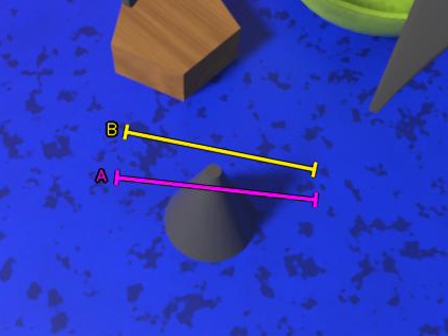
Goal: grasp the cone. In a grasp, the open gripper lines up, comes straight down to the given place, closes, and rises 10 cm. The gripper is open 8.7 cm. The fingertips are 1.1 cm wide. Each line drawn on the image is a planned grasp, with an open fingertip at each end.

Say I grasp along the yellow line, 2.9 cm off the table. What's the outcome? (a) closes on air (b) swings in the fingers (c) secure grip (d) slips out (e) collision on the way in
a
